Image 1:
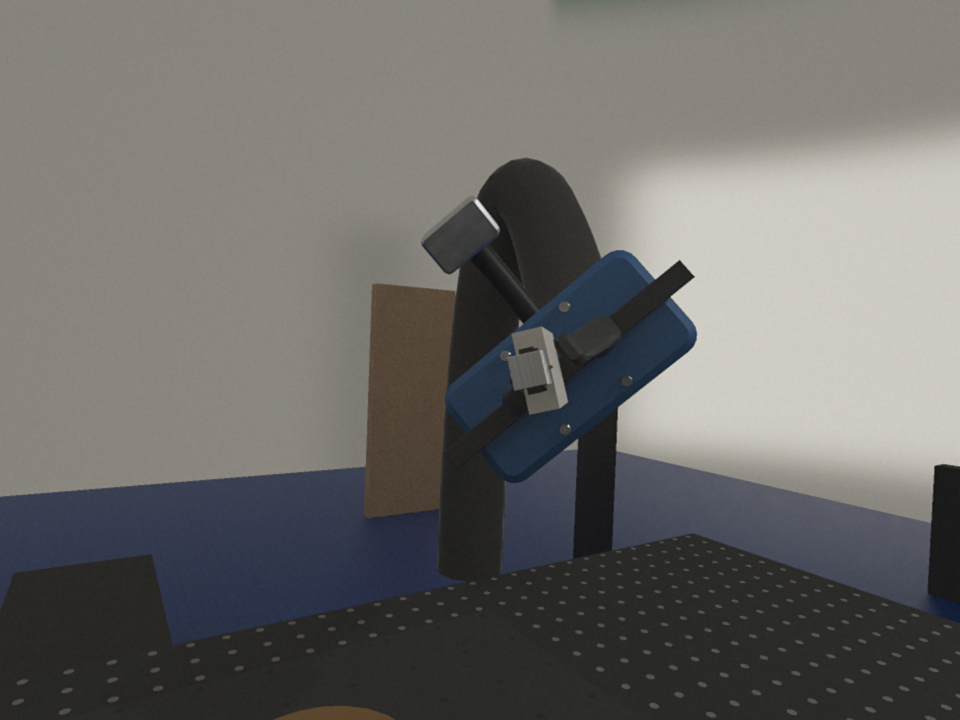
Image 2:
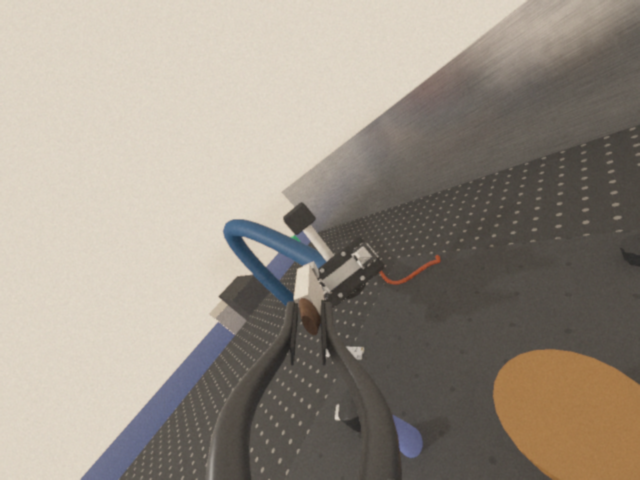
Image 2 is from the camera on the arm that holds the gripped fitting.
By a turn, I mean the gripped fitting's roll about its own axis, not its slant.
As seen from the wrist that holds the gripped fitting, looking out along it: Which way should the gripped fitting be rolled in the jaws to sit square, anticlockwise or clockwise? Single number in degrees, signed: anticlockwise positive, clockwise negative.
-27

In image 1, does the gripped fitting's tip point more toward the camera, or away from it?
toward

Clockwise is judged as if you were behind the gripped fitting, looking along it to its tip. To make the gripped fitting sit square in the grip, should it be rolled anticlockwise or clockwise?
clockwise
